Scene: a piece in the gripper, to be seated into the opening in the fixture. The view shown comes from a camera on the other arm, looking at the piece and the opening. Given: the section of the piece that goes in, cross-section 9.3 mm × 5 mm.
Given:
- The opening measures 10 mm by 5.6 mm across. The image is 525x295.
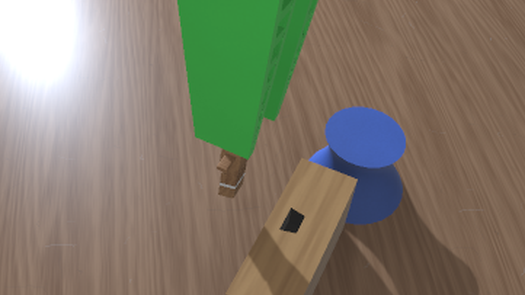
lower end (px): (231, 188)
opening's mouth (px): (293, 221)
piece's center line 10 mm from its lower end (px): (234, 168)
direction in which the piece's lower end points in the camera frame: [-0.07, 0.62, 0.78]
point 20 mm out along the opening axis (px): (299, 183)
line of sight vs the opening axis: 36°
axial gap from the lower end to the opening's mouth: 4.1 mm
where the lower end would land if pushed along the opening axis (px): (230, 196)
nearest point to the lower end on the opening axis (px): (294, 214)
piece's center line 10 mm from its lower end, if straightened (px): (231, 169)

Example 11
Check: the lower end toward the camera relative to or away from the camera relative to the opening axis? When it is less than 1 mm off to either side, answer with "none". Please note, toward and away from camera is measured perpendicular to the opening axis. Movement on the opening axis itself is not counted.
away

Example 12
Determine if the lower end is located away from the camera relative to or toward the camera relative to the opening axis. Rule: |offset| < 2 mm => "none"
away

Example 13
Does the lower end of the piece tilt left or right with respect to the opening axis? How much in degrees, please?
left, 5°

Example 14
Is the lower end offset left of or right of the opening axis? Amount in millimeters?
left, 21.4 mm

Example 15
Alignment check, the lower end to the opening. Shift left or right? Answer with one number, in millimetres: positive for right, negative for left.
21.4
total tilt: 5°
